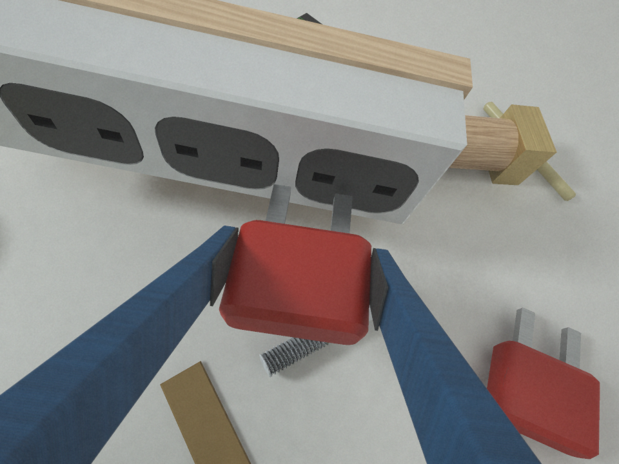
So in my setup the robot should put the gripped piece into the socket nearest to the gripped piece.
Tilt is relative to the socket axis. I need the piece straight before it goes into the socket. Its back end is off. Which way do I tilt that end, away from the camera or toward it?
Away from the camera.
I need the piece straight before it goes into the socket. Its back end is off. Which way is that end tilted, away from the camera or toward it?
Toward the camera.
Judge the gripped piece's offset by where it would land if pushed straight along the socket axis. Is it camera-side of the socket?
No.
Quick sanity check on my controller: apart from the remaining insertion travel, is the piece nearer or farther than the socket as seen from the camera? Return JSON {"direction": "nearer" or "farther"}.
{"direction": "farther"}
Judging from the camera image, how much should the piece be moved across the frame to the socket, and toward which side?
14.2 mm toward the right
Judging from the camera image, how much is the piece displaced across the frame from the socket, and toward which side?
14.2 mm toward the left
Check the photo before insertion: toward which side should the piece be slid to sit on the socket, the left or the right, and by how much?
The right, 14.2 mm
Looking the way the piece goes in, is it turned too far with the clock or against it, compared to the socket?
Against it
